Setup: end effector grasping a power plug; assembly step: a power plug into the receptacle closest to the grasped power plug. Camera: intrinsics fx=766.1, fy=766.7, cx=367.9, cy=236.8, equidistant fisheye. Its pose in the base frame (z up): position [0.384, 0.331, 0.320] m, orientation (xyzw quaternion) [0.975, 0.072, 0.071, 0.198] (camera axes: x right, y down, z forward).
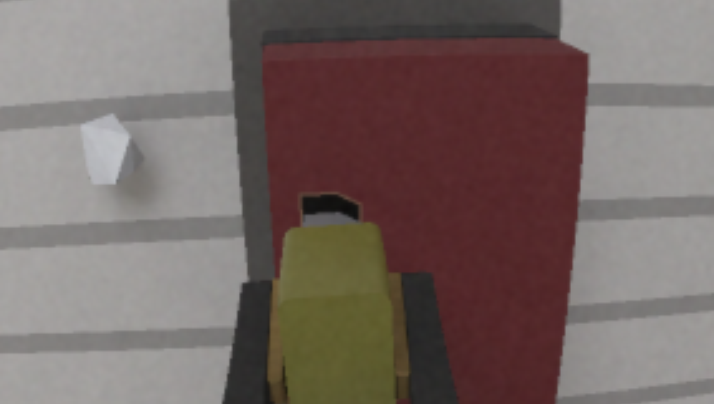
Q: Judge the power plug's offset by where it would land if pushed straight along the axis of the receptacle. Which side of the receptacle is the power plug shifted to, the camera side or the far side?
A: The camera side, 1 mm.

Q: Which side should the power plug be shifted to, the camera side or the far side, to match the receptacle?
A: The far side, 1 mm.

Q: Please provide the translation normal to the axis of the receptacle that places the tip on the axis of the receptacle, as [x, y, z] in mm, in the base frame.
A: [0.2, -1.1, 0.0]

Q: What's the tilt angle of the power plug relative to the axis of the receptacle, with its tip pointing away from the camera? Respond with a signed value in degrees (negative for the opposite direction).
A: +1

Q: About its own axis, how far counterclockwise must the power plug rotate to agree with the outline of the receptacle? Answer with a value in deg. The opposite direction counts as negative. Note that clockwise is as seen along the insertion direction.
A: -2

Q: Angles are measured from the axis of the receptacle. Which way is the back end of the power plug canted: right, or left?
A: It's canted left.

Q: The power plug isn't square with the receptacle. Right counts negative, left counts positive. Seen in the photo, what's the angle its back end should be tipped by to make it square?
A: -3°

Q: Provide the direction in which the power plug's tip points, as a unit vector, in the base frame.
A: [0.06, 0.01, -1.00]

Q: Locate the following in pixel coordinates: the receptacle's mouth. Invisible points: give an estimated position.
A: (331, 232)

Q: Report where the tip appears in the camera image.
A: (335, 251)

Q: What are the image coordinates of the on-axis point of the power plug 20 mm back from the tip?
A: (337, 301)

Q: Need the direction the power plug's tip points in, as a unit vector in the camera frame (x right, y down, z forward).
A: [-0.05, -0.40, 0.92]

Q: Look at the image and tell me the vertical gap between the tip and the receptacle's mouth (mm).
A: 12

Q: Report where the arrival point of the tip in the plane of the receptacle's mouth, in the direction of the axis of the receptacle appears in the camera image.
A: (331, 227)

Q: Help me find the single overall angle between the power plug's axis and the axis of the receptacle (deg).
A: 3

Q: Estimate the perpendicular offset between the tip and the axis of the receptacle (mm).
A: 1
